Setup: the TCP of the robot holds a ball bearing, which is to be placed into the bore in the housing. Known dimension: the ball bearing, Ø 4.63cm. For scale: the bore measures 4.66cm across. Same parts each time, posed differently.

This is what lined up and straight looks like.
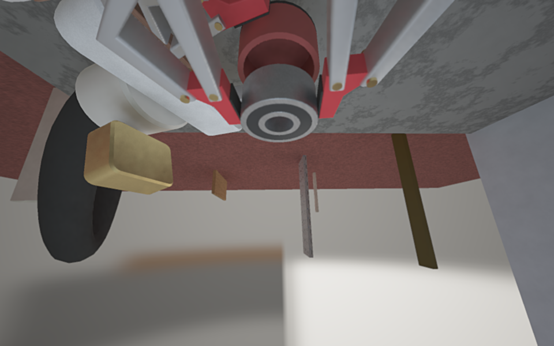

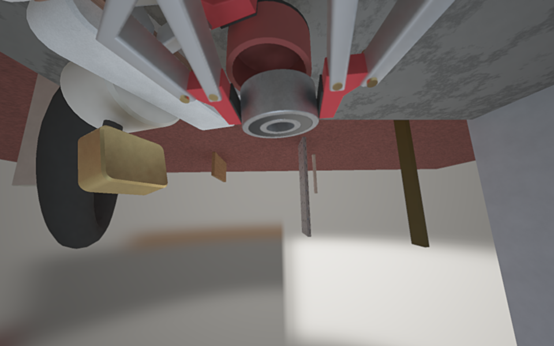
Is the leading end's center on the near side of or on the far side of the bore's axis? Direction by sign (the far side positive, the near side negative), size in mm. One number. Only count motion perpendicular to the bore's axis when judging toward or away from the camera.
-0.7
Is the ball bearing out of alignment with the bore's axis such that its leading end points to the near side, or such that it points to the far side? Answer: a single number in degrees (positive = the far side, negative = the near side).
-6
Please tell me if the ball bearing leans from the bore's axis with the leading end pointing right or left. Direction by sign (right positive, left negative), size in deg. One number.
-4

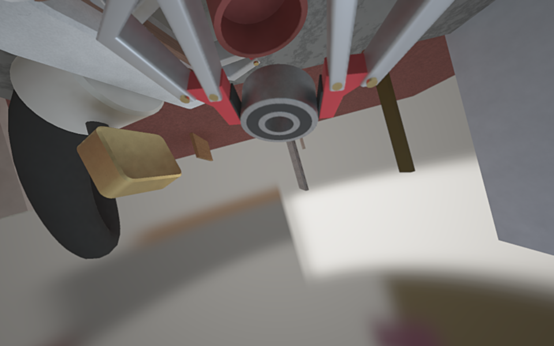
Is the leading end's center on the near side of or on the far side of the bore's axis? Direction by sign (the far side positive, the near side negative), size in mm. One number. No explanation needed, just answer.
12.2
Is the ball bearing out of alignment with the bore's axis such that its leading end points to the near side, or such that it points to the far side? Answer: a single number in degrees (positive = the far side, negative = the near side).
20
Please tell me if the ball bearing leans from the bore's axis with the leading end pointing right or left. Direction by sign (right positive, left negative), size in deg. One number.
12
